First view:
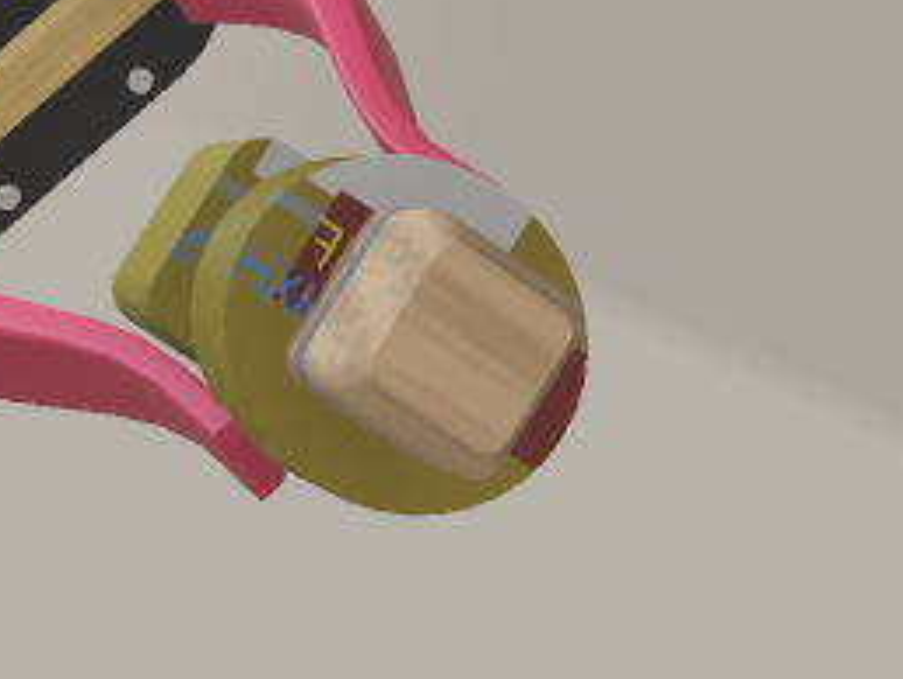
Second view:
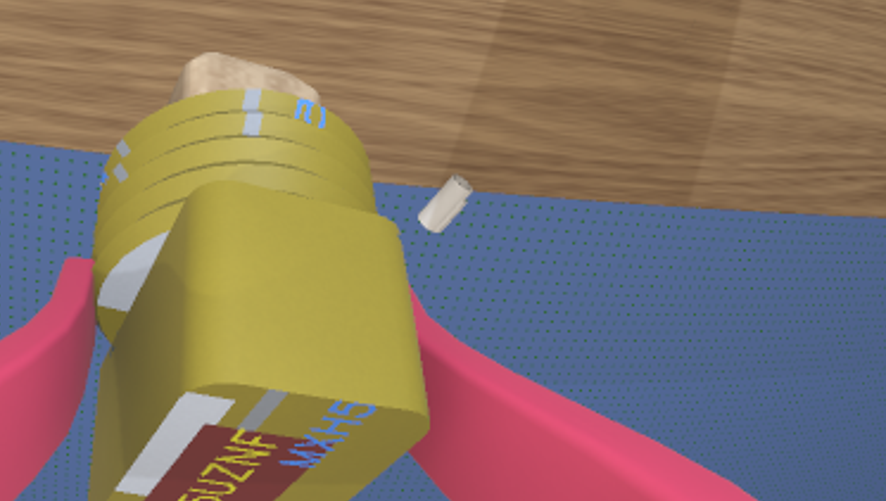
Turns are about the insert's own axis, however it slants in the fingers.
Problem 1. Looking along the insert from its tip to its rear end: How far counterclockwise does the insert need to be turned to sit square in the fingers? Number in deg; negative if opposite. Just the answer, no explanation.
-16

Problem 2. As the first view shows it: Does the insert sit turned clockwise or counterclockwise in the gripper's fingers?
counterclockwise

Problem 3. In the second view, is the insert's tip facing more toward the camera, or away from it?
away

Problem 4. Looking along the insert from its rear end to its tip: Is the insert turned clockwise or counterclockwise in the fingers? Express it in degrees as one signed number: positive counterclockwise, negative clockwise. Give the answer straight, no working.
-16
